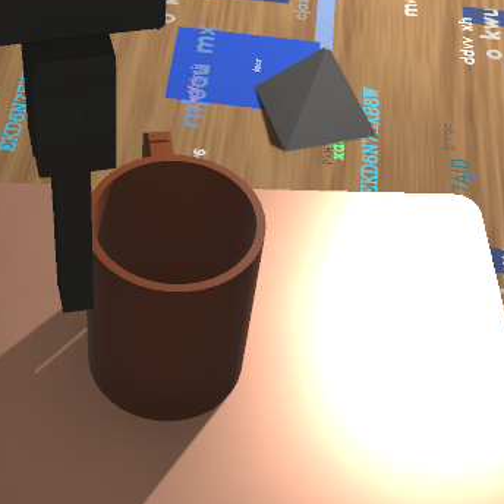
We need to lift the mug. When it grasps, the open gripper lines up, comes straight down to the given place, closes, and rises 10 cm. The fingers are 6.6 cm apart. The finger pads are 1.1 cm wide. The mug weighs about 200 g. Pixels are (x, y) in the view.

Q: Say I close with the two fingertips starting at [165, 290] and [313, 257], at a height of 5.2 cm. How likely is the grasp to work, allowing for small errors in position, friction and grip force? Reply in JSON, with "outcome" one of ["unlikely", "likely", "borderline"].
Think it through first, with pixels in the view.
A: Way in: clear.
The fingers overlap it by 4.1 cm from their tips.
Width at the pads: 0.4 cm
Once gripped, the pads press on it head-on.
Weight: about 200 g
Center of mass: [167, 288], 3.3 cm horizontally from the middle of where it's gripped
The pads can hold that.
Answer: {"outcome": "likely"}
